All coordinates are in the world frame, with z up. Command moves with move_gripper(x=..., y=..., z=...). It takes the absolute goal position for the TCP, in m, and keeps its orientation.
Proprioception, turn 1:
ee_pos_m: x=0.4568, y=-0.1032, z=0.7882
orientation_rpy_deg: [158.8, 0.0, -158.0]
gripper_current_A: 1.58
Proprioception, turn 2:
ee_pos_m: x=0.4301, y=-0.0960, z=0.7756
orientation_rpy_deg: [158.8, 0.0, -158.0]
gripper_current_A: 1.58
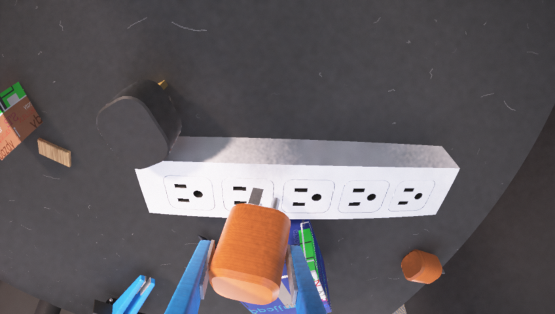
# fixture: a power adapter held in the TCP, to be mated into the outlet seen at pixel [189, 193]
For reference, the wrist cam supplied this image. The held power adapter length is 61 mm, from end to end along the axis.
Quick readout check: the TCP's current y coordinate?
-0.0960
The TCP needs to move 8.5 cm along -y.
move_gripper(x=0.4301, y=-0.1810, z=0.7756)
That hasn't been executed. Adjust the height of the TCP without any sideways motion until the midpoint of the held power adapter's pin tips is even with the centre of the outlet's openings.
move_gripper(x=0.4301, y=-0.0960, z=0.7650)
